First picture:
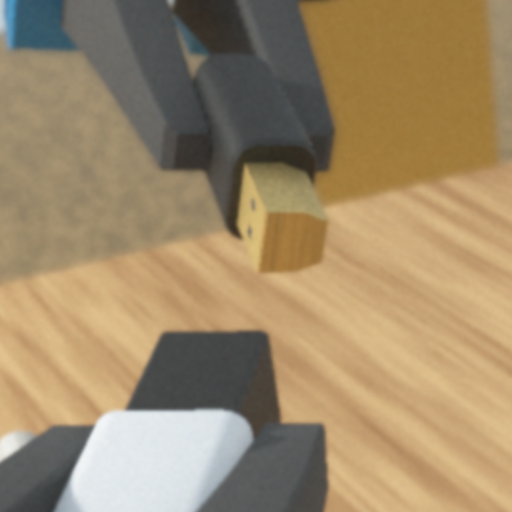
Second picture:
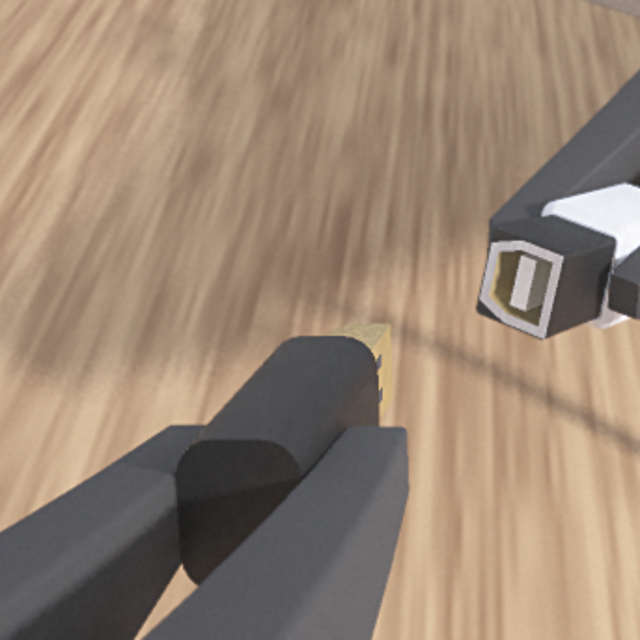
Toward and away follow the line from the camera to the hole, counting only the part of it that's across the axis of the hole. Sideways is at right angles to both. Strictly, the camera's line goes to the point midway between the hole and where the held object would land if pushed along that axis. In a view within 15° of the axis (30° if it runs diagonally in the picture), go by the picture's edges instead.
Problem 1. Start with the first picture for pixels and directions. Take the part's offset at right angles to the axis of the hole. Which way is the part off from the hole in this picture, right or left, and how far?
Right, 1.8 mm

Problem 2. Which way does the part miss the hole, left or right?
right

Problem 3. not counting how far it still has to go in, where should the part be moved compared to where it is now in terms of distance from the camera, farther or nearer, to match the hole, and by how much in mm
nearer, 2.5 mm

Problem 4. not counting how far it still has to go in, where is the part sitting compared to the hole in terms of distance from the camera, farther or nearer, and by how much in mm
farther, 2.5 mm

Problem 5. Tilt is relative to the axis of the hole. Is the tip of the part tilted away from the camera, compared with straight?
No

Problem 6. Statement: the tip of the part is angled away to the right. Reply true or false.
true
